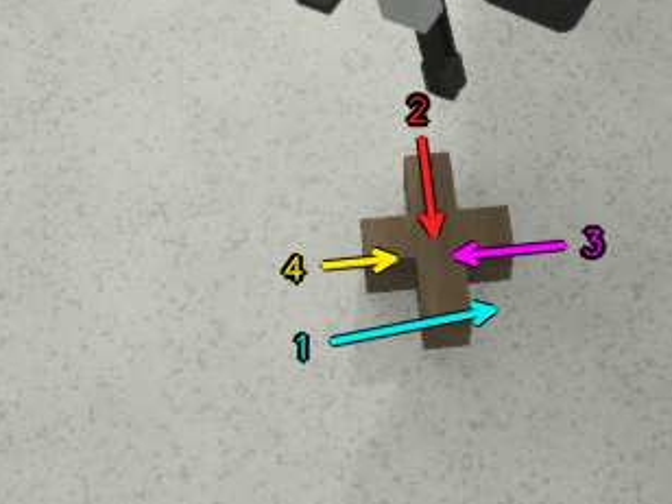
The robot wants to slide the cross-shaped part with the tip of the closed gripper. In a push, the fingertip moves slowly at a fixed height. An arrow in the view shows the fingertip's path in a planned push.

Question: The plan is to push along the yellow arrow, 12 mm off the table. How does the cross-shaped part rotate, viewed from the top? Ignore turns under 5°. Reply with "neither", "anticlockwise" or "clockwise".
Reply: neither

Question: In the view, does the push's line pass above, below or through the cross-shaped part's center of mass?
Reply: Through it

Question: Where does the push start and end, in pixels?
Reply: From (324, 265) to (393, 258)
